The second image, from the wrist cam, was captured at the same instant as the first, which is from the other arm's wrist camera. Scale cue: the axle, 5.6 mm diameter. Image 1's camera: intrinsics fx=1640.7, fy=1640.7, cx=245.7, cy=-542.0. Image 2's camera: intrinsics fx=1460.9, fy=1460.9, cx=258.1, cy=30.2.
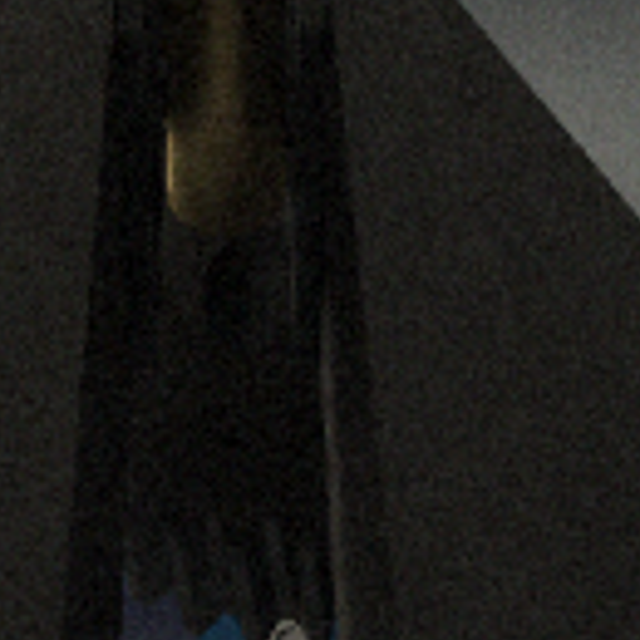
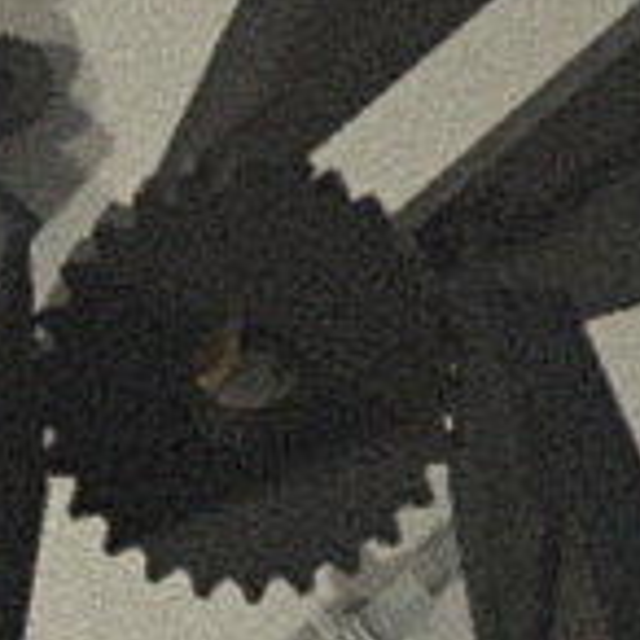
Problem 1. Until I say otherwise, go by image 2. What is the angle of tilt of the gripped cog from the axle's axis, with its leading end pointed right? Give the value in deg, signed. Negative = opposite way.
0
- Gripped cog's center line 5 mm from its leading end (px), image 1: [282, 353]
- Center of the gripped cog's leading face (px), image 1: [272, 287]
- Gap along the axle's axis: 3 mm
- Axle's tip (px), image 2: [192, 345]
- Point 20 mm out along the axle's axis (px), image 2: [178, 392]
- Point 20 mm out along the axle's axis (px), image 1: [233, 485]
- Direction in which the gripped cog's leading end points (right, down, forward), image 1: [-0.11, -0.88, -0.46]
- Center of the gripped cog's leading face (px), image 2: [247, 349]

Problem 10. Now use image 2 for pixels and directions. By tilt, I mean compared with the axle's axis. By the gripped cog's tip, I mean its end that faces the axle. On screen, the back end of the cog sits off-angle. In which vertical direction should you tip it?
Up
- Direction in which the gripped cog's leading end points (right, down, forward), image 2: [-0.01, -0.03, 1.00]
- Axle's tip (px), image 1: [227, 202]
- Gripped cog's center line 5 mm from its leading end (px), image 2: [247, 371]

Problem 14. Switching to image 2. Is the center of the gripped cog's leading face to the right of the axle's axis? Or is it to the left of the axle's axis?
Right
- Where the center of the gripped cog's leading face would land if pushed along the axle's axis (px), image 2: [246, 344]
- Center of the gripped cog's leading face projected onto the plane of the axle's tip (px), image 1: [272, 245]
